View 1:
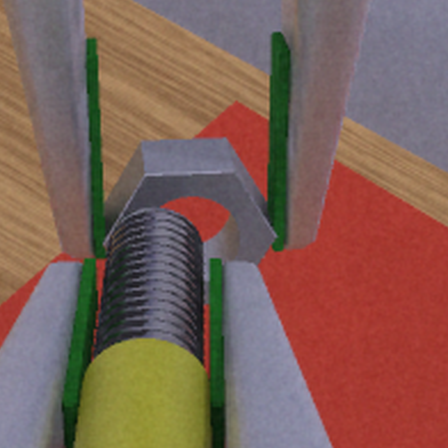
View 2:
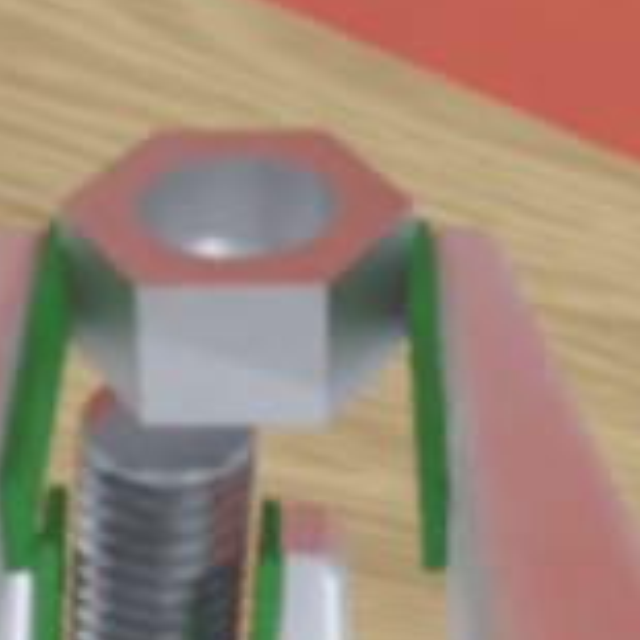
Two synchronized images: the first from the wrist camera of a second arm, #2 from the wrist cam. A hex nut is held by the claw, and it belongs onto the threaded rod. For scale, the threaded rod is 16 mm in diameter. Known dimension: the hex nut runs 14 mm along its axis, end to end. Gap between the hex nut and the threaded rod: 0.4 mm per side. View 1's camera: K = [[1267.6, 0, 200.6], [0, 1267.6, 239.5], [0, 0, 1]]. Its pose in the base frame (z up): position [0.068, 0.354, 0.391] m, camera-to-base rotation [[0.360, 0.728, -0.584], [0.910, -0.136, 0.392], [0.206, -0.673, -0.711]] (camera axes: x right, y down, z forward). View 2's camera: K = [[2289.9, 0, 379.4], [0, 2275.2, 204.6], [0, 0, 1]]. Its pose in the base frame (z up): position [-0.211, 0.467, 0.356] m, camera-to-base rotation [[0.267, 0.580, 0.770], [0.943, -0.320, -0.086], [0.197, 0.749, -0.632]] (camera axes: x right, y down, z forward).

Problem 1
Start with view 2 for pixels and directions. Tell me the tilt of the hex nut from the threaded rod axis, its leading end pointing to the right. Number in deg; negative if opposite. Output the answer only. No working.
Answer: 5
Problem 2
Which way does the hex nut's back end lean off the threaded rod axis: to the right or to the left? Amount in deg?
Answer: 5° left
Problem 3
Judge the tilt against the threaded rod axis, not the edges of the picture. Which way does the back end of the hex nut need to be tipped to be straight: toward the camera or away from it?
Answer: The back end needs to be tipped toward the camera.
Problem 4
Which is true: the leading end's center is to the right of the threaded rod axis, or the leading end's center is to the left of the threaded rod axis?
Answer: Right
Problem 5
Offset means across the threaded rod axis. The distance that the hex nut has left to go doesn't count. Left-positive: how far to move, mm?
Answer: 5.6 mm
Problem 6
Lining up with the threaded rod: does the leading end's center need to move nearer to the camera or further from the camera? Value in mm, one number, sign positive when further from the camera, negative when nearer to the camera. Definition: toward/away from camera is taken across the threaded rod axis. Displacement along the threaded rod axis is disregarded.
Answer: -2.9
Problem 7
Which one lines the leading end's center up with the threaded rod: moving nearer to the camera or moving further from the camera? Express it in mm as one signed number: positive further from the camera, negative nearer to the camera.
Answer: -2.9
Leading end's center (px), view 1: [190, 241]
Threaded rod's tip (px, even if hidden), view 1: [155, 247]
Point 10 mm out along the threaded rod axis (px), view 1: [157, 217]
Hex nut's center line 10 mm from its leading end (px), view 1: [185, 214]
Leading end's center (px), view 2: [240, 339]
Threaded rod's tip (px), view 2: [168, 418]
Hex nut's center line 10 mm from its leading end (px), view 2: [237, 239]
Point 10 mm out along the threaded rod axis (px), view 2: [174, 324]
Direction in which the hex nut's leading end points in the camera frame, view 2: [-0.01, 0.86, 0.51]
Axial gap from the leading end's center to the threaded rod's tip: 6.9 mm
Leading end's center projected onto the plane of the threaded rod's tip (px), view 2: [235, 402]
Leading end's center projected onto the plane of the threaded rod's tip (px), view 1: [190, 262]
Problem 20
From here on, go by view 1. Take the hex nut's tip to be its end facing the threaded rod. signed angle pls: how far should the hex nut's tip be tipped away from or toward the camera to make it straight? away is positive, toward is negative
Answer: +2°
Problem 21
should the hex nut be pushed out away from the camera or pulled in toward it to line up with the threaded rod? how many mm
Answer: pulled in toward the camera, 2.6 mm
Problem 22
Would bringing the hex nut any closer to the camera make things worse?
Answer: No
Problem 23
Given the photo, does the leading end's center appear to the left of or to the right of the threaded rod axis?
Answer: Right
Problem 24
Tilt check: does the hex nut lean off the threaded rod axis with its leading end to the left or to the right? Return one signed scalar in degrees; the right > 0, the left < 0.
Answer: 5
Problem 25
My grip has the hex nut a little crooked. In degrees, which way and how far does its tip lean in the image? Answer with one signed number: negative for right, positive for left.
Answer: -5°
